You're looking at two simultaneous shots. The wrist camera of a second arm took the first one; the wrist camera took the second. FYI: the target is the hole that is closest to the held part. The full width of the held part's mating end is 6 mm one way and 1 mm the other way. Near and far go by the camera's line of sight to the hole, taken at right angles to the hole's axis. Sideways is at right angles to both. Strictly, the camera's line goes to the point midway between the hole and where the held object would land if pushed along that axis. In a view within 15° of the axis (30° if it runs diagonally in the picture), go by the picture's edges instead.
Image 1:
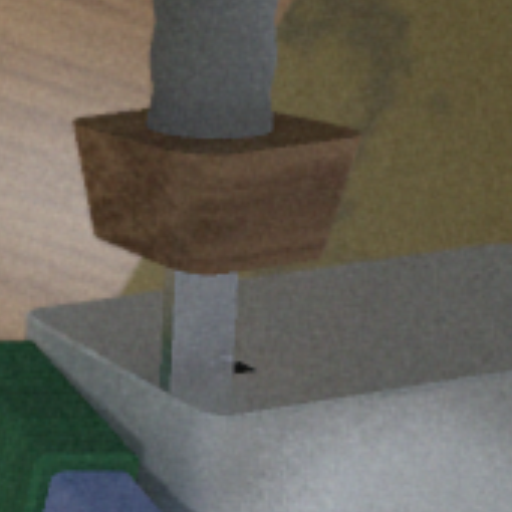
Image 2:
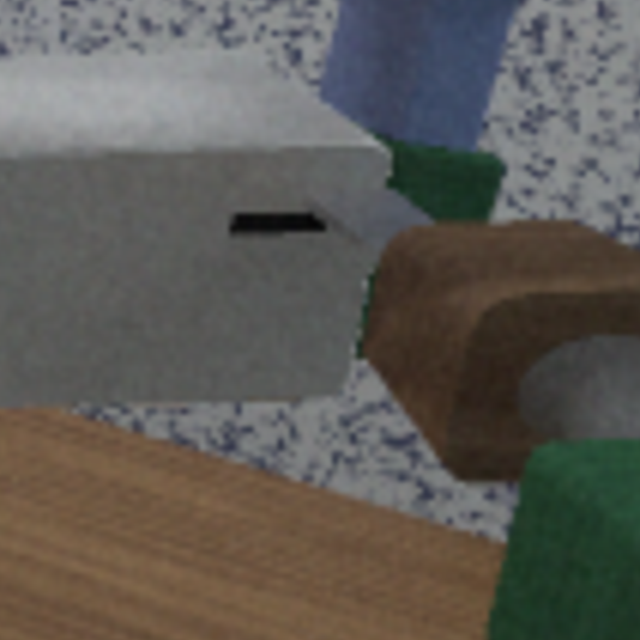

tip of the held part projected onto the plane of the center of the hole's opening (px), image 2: (344, 195)
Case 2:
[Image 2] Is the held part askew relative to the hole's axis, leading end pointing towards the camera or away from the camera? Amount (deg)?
1° towards
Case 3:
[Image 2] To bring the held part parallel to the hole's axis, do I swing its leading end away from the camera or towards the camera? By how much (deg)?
1° away
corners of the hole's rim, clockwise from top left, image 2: (232, 214), (328, 211), (325, 231), (229, 234)
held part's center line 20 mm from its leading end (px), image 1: (206, 162)
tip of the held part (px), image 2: (346, 196)
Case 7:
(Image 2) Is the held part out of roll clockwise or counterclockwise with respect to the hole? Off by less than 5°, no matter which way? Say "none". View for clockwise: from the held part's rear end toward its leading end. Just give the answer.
none
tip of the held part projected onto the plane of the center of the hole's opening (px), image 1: (195, 389)
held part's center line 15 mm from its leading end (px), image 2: (497, 313)
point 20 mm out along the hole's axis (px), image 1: (233, 153)
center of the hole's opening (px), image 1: (215, 371)
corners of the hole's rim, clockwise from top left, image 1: (174, 371), (239, 361), (257, 370), (191, 381)
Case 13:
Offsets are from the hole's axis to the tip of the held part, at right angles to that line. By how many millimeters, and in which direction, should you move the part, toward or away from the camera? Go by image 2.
1.9 mm toward the camera
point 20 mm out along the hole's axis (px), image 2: (472, 382)
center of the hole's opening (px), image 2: (278, 223)
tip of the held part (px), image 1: (195, 387)
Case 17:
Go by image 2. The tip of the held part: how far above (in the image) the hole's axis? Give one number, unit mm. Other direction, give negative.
+4.2
